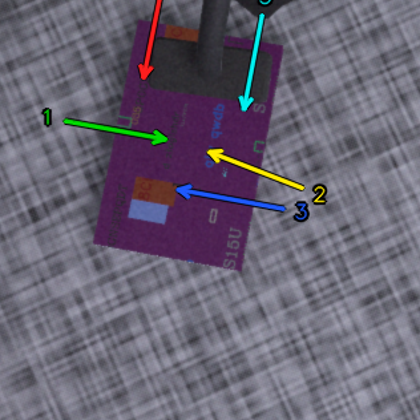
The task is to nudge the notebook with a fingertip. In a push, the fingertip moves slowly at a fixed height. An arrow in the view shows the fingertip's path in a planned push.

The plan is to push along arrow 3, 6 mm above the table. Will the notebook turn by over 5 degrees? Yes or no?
Yes
